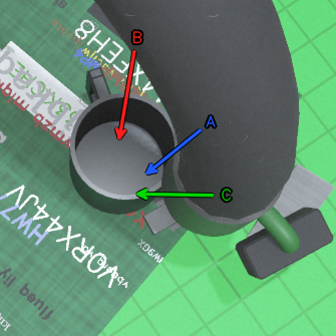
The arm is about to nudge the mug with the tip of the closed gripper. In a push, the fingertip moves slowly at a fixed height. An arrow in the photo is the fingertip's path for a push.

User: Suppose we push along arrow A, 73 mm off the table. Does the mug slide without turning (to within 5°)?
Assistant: No.
